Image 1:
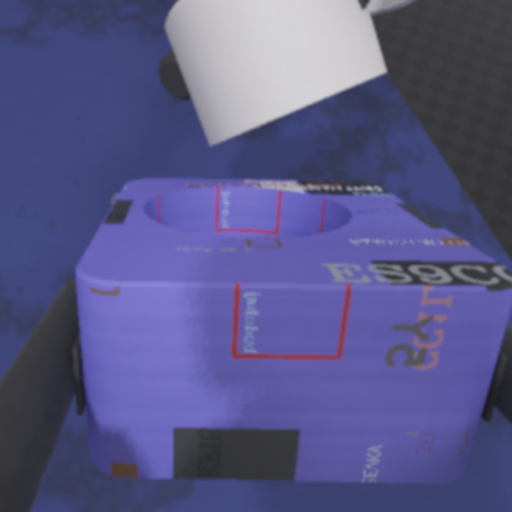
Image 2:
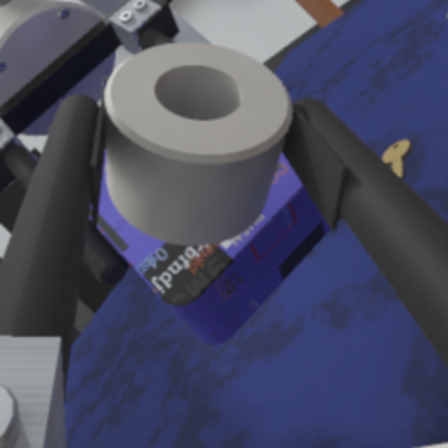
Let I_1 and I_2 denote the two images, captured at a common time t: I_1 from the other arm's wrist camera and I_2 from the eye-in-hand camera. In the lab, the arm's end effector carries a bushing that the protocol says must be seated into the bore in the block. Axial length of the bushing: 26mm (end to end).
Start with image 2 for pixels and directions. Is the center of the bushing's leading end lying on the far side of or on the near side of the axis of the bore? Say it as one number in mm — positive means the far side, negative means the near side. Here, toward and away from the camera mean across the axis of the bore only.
-17.3
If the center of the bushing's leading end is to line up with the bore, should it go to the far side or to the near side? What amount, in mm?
Far side, 17.3 mm
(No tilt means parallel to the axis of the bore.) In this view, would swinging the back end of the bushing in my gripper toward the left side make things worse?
No
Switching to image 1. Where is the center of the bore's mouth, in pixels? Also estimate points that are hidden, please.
(245, 207)
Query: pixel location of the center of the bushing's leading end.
(293, 111)
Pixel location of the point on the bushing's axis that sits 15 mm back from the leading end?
(269, 39)
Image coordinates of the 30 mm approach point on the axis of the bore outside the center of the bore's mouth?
(255, 40)
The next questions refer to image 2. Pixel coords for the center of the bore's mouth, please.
(197, 156)
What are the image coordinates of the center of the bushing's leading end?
(186, 177)
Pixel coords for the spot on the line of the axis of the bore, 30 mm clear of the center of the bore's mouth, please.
(161, 89)
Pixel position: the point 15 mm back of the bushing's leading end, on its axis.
(192, 131)
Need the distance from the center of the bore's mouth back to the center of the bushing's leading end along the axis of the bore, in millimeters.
17.2 mm
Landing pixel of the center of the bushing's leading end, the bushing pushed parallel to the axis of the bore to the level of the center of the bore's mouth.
(206, 211)
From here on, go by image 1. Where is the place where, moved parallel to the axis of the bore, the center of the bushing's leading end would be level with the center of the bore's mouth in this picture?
(286, 192)
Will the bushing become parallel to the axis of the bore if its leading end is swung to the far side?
Yes
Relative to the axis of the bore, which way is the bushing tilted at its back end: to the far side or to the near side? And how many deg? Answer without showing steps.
Far side, 5°
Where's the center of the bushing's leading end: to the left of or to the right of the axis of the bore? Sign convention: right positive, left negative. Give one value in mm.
8.3
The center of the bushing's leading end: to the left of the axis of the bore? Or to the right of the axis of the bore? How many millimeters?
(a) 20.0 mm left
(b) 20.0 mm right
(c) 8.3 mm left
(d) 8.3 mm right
d
